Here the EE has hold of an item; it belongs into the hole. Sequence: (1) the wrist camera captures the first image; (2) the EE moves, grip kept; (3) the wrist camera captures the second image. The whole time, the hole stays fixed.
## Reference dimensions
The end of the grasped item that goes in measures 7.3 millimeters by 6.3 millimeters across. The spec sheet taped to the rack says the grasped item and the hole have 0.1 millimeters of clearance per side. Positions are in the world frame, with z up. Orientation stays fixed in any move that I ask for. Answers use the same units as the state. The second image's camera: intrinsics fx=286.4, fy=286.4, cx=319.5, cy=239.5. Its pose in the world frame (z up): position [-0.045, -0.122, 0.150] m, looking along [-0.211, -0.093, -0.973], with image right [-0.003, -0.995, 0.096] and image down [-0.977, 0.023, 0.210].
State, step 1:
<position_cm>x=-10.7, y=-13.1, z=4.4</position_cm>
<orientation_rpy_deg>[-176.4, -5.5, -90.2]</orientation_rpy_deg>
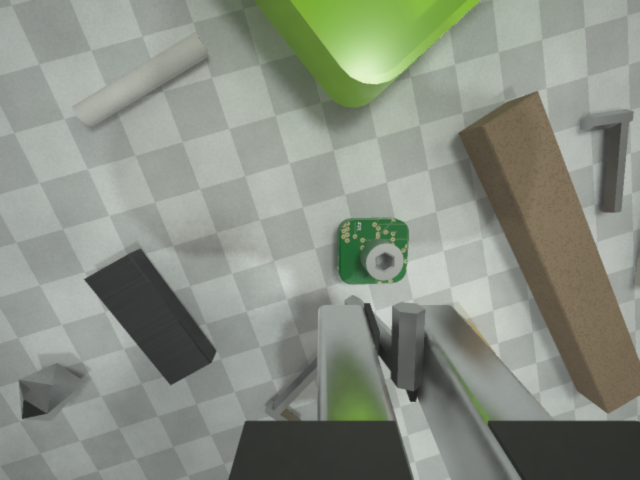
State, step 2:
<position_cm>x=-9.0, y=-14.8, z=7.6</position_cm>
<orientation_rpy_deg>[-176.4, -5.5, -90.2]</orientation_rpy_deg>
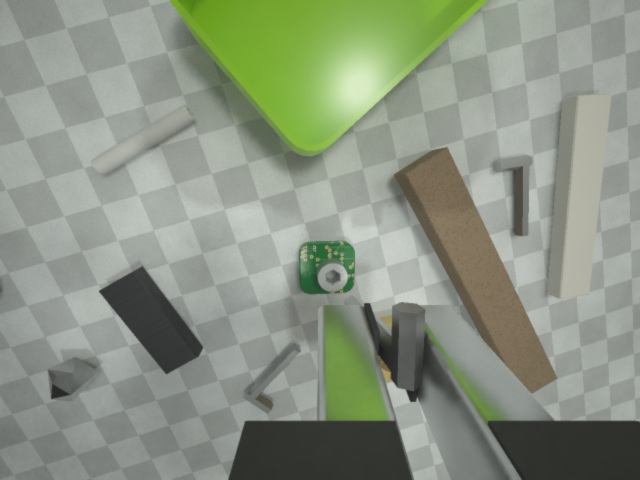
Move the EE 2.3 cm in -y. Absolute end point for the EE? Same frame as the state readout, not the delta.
x=-9.0, y=-17.1, z=7.6
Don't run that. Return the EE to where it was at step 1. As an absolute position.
x=-10.7, y=-13.1, z=4.4
